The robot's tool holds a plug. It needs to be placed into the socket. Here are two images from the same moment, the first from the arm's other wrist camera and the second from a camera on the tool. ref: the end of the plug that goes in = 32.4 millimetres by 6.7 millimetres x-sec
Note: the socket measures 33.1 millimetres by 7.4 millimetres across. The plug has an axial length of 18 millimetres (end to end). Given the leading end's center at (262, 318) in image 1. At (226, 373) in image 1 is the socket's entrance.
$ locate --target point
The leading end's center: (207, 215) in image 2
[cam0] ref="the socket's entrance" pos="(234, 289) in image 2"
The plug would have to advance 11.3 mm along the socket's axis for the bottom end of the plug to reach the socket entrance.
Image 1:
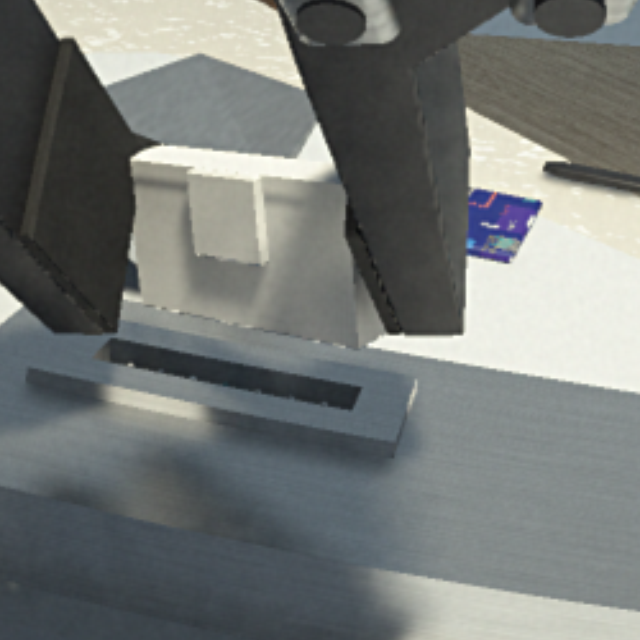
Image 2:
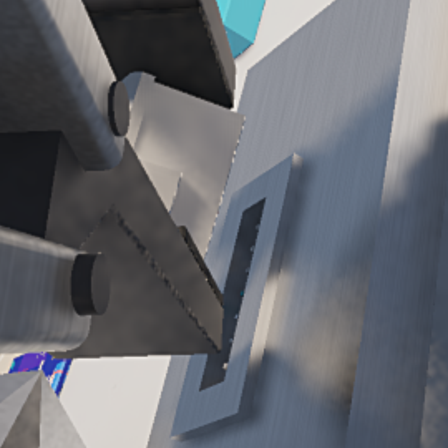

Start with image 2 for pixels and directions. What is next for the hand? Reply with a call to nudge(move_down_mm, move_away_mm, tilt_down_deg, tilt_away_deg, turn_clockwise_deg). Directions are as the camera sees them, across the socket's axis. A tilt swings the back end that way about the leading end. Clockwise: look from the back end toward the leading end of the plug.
nudge(8.6, 4.0, -9, 6, -26)
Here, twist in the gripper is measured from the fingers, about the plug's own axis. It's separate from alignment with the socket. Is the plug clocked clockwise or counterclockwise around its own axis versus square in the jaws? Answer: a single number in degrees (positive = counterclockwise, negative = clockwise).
-26
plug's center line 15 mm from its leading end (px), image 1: (249, 190)
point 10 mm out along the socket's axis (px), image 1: (233, 298)
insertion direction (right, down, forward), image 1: [-0.17, 0.96, 0.23]
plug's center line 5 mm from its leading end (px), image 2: (179, 207)
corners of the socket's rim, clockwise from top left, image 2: (242, 211), (266, 196), (224, 381), (198, 391)
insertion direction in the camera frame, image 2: [0.76, 0.45, 0.46]
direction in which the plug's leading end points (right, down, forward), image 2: [0.77, 0.29, 0.57]
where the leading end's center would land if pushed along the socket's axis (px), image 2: (267, 245)
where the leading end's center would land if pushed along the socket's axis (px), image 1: (253, 407)
